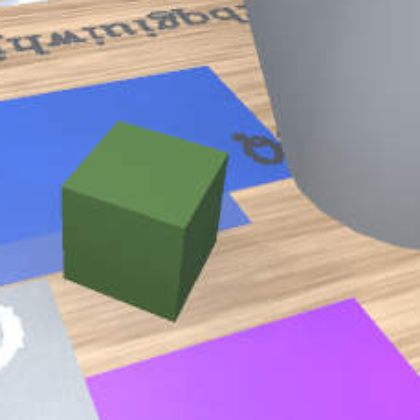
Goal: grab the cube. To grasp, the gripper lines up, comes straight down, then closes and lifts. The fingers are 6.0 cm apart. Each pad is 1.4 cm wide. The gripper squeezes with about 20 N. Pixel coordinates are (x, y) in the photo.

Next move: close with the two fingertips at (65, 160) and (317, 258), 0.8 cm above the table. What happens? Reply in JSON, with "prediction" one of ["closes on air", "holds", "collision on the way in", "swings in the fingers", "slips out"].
{"prediction": "holds"}
